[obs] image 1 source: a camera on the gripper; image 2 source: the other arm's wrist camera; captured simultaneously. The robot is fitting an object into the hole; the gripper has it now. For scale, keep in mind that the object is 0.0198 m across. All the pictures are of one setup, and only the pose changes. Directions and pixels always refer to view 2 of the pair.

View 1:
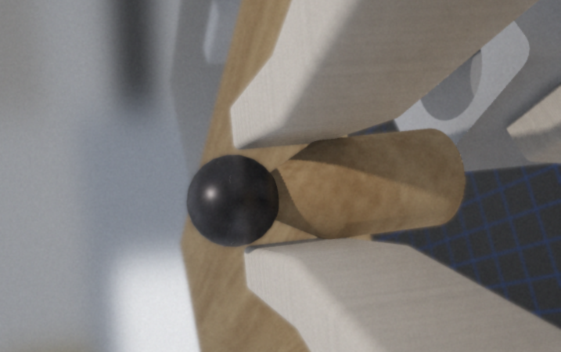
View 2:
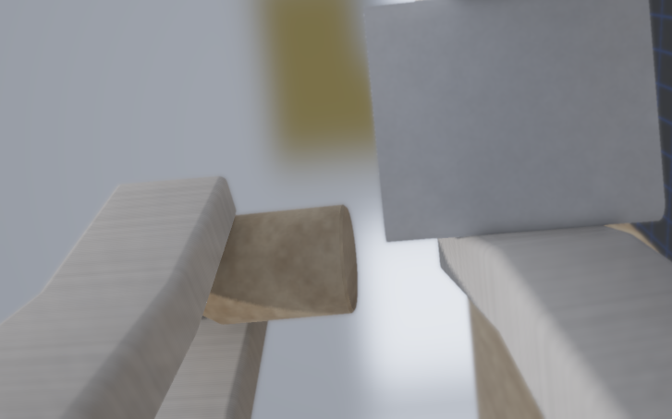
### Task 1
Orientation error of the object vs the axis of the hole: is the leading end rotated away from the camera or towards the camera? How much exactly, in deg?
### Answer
1° towards
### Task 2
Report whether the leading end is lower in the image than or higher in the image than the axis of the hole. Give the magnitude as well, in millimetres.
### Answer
19.3 mm lower
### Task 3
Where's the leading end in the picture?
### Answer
(350, 257)
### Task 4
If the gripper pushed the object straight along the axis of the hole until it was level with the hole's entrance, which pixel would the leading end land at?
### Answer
(394, 254)
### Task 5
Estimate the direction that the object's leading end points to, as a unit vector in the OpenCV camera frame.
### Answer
[0.99, -0.11, -0.08]
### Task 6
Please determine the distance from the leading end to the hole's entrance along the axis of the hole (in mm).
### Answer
8.1

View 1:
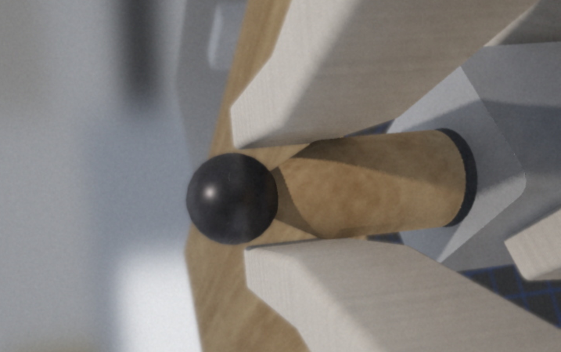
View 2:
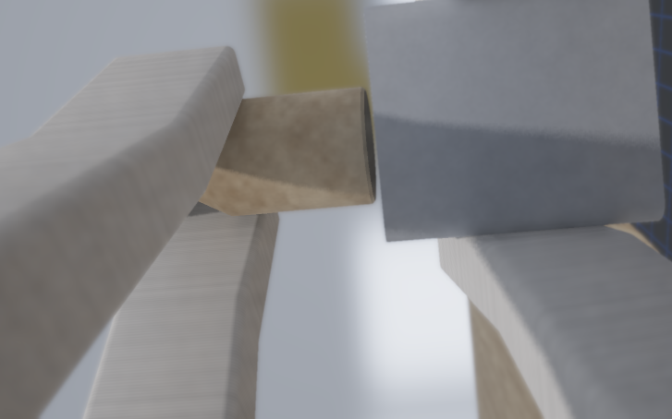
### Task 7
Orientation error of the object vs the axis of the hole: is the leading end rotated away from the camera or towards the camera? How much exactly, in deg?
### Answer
0°
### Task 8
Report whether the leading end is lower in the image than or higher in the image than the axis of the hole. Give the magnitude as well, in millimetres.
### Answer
0.0 mm
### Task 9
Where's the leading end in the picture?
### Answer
(370, 145)
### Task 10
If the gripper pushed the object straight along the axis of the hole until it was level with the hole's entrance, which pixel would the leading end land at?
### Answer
(381, 144)
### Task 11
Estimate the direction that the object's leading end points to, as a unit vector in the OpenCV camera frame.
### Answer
[0.99, -0.09, -0.07]
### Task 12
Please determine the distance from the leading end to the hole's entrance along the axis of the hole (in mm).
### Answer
1.9

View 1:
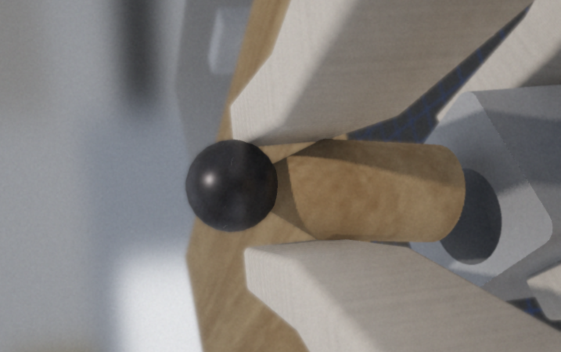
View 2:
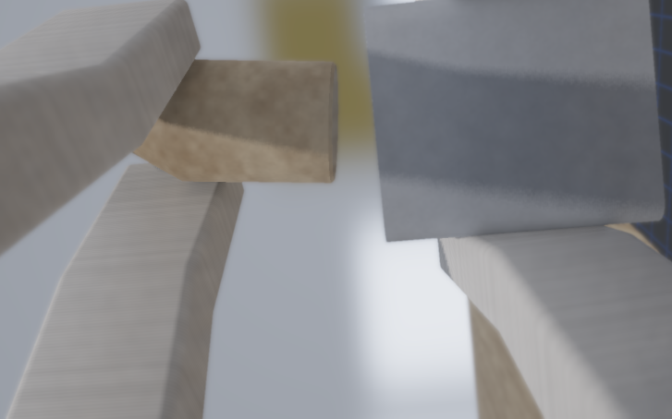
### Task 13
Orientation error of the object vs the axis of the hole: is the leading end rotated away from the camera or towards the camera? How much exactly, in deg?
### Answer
4° away
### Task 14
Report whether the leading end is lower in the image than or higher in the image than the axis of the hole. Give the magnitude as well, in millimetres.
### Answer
4.2 mm higher
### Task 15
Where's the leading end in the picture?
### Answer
(335, 122)
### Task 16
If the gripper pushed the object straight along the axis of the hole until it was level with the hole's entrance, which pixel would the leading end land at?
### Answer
(378, 118)
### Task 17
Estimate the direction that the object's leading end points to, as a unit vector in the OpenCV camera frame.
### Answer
[1.00, 0.01, 0.01]
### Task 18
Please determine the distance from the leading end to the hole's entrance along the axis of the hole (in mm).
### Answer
7.0

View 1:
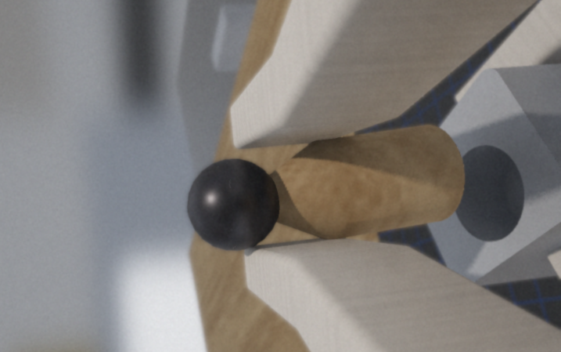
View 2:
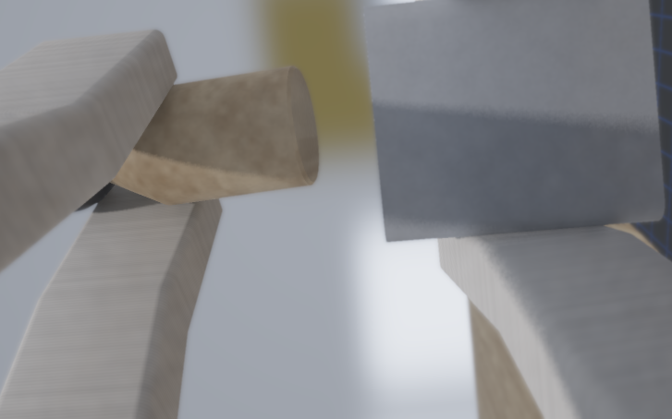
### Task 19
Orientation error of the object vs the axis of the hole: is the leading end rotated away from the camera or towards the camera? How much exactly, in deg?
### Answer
1° towards
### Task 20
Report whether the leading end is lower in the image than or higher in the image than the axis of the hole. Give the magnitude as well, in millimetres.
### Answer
4.3 mm higher
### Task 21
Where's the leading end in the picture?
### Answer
(306, 125)
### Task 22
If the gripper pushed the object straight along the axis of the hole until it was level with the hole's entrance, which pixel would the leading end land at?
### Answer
(378, 118)
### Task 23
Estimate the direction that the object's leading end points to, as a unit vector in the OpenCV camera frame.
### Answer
[0.99, -0.14, -0.09]
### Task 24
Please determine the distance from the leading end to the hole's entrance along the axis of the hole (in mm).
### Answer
11.9

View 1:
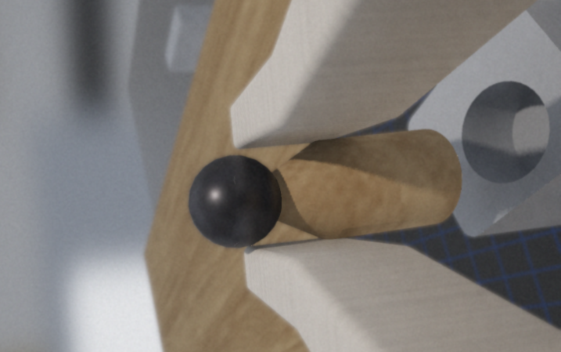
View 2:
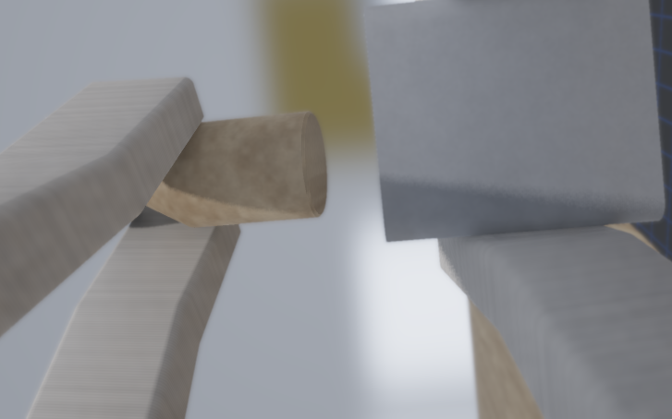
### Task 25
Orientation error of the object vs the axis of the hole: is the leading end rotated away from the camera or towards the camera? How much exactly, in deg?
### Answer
2° towards
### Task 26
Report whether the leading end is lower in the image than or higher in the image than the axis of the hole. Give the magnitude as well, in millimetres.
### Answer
2.4 mm lower
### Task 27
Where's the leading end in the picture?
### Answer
(317, 163)
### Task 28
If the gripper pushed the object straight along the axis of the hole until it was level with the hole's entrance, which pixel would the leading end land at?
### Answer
(385, 157)
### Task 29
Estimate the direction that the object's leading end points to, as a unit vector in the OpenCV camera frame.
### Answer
[0.99, -0.09, -0.11]
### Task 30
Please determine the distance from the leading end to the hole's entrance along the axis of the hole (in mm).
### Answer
12.7
